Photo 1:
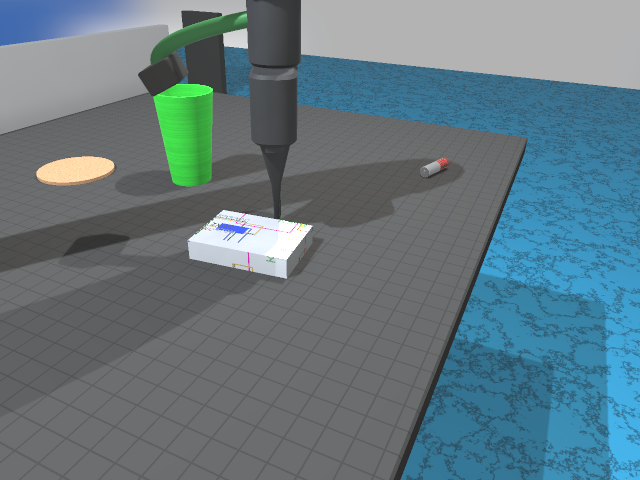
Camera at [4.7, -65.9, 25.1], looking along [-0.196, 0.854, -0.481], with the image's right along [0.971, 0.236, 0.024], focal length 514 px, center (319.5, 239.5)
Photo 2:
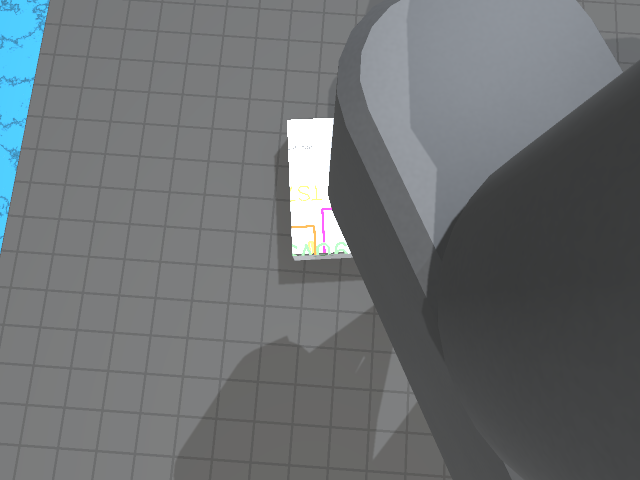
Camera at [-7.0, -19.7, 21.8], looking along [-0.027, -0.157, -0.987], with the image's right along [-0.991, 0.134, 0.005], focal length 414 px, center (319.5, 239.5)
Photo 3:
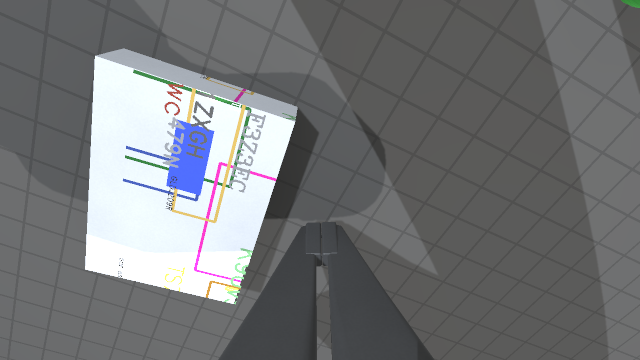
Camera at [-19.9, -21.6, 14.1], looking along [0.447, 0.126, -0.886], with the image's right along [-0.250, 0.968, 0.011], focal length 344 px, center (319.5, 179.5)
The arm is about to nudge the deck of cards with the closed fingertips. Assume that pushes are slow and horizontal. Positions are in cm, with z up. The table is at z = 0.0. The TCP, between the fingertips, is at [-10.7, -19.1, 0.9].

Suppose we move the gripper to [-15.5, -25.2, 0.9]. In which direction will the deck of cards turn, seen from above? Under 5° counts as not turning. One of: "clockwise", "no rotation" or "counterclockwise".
counterclockwise

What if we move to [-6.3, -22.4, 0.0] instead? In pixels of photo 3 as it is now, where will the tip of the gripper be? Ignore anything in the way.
[240, 272]

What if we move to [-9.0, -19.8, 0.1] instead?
[299, 243]

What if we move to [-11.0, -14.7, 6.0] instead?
[446, 332]
